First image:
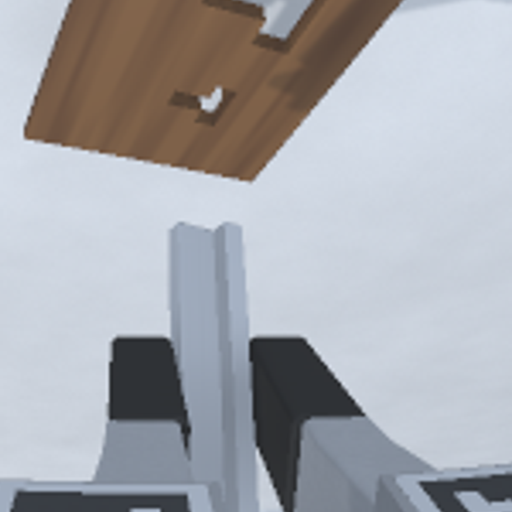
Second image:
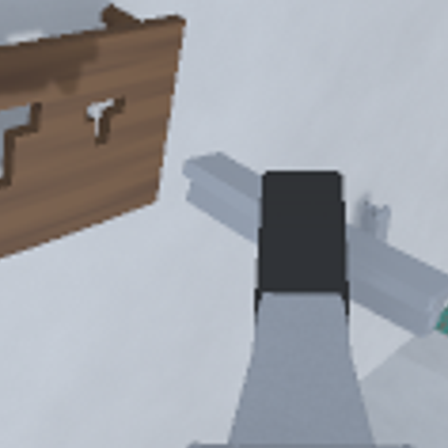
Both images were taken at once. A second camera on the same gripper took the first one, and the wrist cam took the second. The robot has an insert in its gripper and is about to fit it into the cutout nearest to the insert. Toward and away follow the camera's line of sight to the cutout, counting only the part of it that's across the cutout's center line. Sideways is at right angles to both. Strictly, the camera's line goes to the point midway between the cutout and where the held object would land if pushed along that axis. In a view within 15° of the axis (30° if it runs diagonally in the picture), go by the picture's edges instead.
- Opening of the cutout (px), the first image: [198, 103]
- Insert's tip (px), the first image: [199, 230]
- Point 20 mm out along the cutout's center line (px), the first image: [204, 200]
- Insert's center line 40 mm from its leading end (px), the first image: [208, 478]
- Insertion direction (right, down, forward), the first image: [0.00, -0.86, 0.51]
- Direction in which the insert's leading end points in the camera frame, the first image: [0.00, -0.86, 0.51]
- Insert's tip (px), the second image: [195, 176]
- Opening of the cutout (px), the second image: [103, 123]
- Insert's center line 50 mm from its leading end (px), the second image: [418, 303]
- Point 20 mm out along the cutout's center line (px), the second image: [171, 168]
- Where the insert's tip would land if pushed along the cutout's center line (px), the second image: [111, 121]
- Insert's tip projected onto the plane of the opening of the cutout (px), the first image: [193, 110]
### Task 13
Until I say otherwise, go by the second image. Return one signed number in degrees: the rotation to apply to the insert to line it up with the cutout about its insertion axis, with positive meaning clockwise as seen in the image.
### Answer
-8
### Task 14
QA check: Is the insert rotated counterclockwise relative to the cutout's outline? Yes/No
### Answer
No
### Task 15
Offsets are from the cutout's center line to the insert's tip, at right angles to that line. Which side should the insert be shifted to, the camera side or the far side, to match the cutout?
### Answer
The camera side, 1.8 mm.
